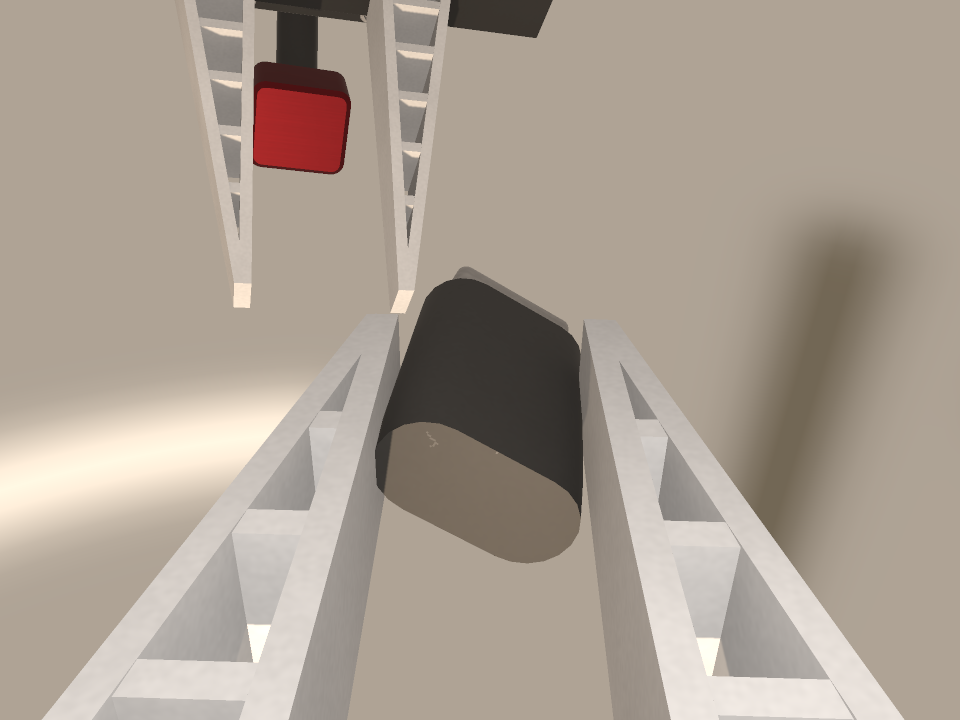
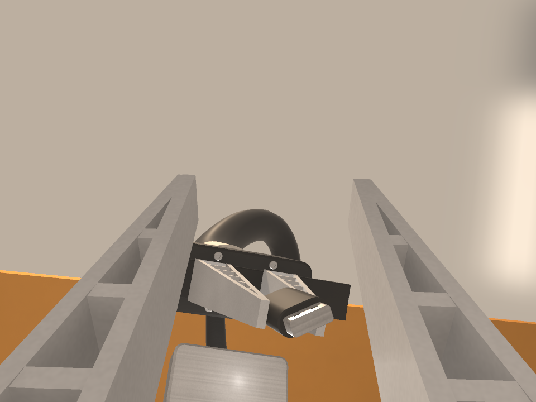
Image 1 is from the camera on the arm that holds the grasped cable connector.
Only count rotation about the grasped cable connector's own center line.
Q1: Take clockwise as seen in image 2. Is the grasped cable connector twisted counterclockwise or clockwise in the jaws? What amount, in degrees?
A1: counterclockwise, 29.1°

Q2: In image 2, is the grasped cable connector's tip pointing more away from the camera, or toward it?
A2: toward

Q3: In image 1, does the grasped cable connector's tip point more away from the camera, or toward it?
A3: away

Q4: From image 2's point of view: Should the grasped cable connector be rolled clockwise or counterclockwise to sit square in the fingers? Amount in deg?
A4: clockwise, 29.1°
